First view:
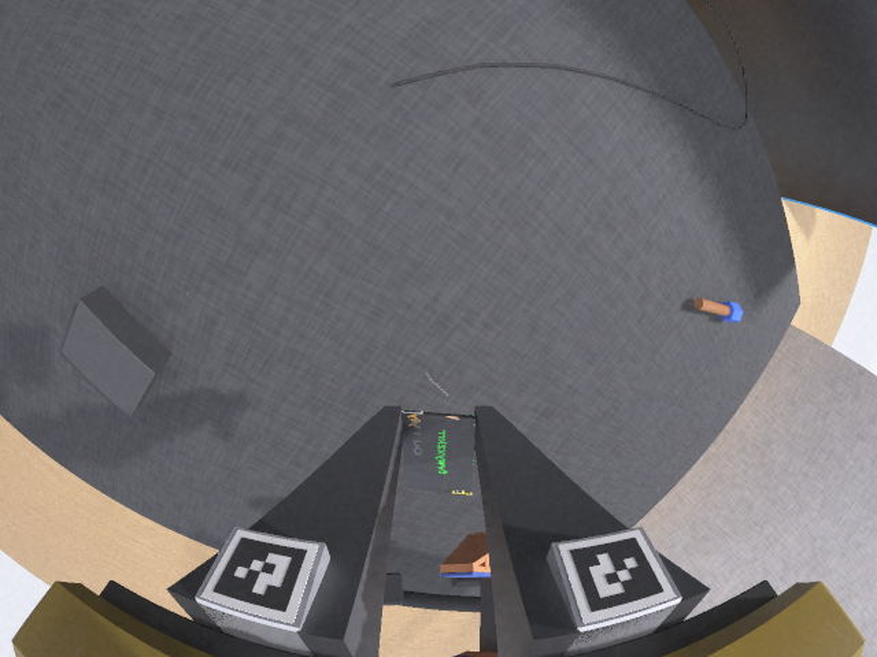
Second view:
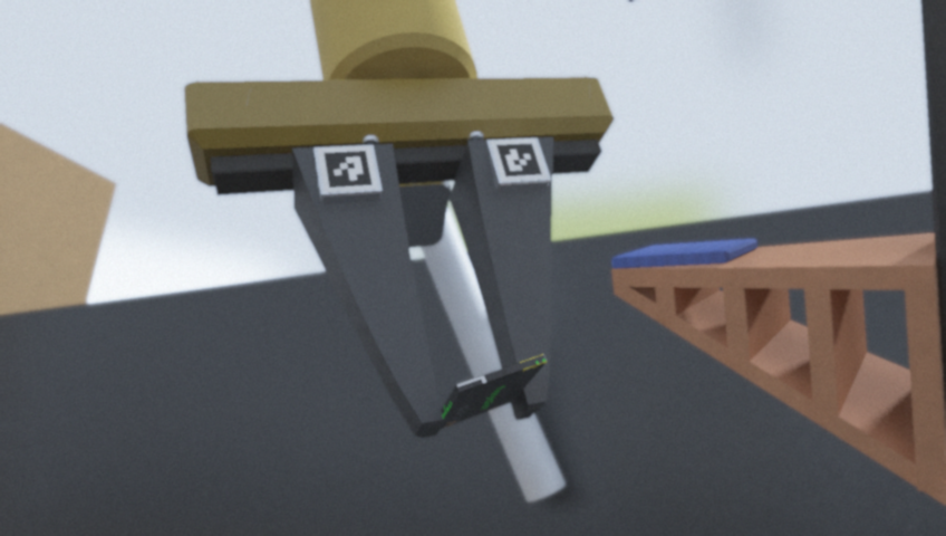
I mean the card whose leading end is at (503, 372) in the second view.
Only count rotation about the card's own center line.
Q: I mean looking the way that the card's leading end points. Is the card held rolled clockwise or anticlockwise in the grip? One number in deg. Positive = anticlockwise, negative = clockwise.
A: -10
